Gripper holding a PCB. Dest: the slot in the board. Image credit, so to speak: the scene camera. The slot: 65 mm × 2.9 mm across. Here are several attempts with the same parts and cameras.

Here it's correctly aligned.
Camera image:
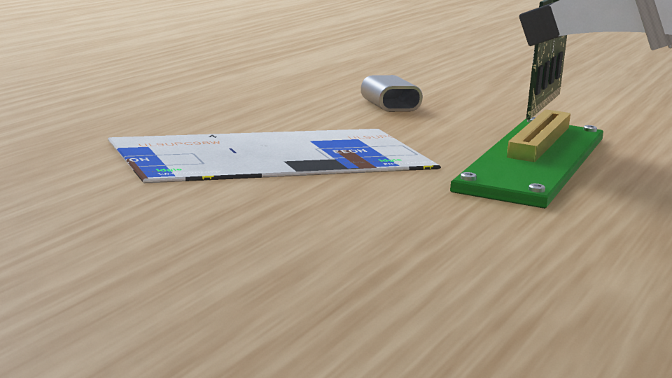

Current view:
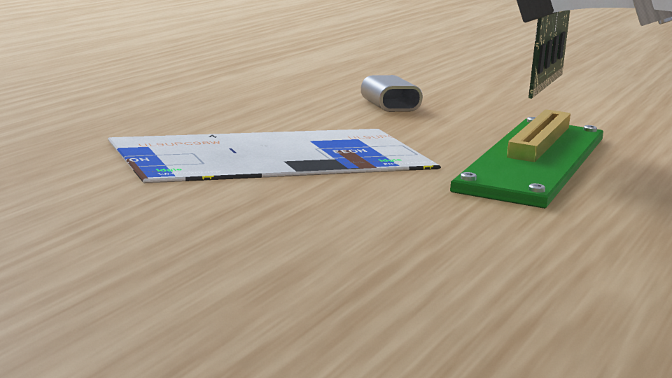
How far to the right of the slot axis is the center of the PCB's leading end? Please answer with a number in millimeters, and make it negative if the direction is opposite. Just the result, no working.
0
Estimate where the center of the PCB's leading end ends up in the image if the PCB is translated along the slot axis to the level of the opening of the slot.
(541, 126)
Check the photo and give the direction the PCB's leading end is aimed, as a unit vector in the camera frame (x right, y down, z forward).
[-0.07, 0.96, 0.29]

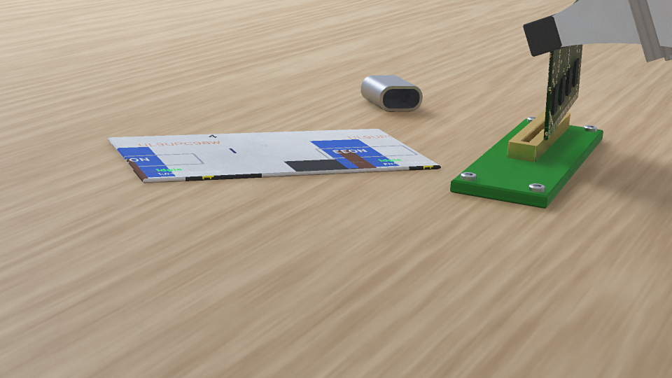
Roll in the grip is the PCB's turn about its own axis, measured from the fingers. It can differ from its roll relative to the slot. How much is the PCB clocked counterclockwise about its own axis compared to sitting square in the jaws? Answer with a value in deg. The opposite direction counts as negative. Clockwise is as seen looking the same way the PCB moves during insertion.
7
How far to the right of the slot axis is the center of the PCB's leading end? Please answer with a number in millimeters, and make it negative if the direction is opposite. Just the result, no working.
8
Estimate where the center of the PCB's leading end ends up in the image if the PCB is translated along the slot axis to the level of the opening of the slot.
(560, 127)
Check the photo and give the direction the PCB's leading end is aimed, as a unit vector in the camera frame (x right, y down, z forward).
[0.00, 0.92, 0.38]

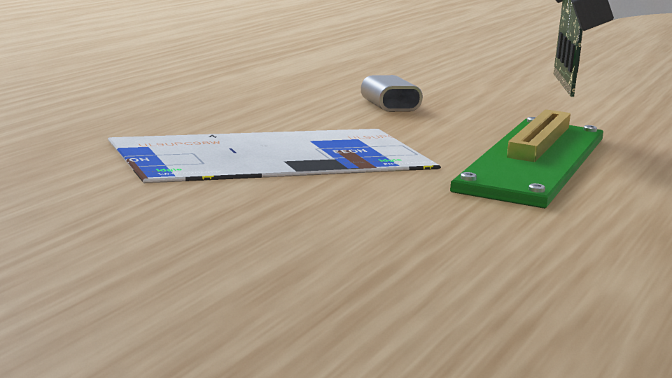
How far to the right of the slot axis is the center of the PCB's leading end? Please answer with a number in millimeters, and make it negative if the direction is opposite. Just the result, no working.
7
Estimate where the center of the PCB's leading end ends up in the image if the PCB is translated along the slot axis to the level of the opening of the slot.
(559, 116)
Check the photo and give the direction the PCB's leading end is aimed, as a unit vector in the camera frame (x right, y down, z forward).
[-0.08, 0.96, 0.25]
